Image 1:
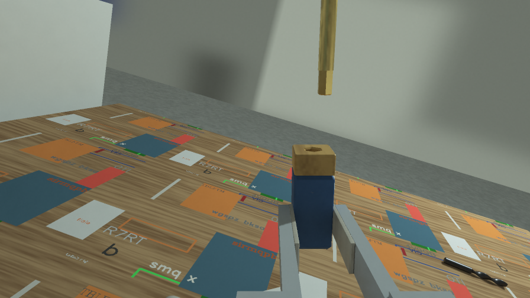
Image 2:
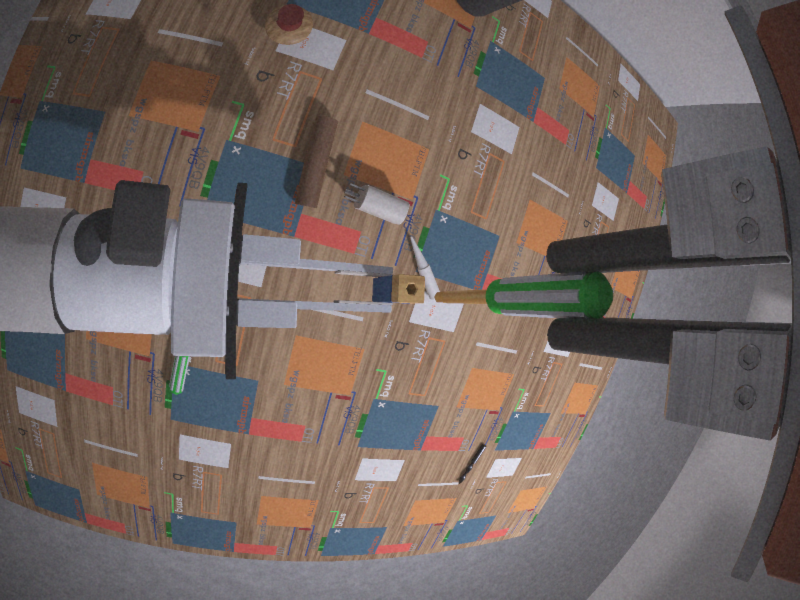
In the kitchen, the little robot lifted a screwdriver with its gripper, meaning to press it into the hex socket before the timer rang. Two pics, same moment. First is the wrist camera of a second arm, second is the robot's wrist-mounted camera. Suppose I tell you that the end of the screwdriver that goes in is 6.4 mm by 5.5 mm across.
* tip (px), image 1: (324, 94)
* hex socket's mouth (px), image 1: (312, 149)
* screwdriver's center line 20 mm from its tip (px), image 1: (327, 44)
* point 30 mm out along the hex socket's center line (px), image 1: (315, 77)
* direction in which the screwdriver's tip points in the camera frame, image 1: [0.00, 0.95, 0.30]
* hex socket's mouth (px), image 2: (411, 288)
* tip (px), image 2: (438, 297)
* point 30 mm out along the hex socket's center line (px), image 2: (438, 287)
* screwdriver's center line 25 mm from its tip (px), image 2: (463, 296)
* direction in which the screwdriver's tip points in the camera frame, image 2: [-0.37, 0.00, 0.93]
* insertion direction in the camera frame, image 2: [-0.43, 0.00, 0.90]
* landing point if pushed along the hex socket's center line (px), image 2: (419, 297)
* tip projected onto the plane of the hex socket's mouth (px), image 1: (322, 146)

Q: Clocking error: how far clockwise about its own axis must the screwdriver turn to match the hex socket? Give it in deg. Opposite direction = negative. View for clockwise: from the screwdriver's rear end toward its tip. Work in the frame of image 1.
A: -2.3

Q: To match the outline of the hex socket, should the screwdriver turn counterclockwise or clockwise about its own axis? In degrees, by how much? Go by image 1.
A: 2.3° counterclockwise

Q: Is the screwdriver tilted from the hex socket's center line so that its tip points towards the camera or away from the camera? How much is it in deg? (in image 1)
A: 3.2° away

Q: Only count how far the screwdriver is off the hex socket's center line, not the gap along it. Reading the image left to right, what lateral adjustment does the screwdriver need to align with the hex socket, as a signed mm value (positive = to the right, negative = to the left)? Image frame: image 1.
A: -4.0 mm

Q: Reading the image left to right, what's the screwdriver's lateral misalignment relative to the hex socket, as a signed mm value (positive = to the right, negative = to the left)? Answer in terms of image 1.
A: +4.0 mm

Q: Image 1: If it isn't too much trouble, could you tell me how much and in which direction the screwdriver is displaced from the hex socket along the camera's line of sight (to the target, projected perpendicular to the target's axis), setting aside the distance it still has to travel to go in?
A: 5.8 mm away from the camera

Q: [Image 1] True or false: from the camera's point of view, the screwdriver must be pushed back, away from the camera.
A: False

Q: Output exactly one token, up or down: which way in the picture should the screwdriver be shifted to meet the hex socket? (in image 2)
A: up

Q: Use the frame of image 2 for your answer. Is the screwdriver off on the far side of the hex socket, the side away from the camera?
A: Yes

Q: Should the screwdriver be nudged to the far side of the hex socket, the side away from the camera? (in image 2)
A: No
